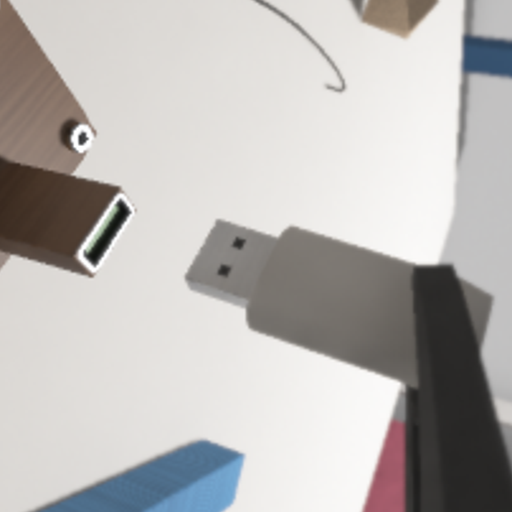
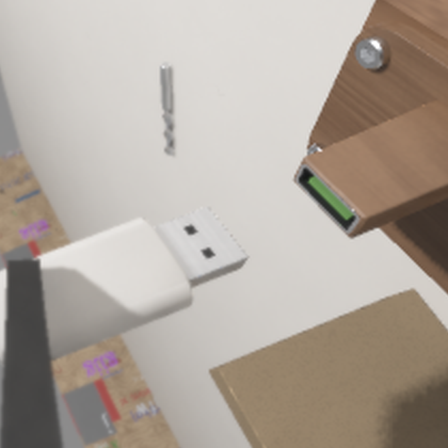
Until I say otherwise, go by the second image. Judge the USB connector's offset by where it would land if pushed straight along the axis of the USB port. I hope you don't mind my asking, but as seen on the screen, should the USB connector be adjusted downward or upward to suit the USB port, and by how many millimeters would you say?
Downward, 0.7 mm
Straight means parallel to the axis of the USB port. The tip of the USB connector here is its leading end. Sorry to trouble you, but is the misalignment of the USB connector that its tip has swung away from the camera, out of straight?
Yes
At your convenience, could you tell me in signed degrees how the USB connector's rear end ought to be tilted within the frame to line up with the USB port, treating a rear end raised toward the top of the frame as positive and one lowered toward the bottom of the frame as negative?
-2°
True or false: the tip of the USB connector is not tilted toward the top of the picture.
True
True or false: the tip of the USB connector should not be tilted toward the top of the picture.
False
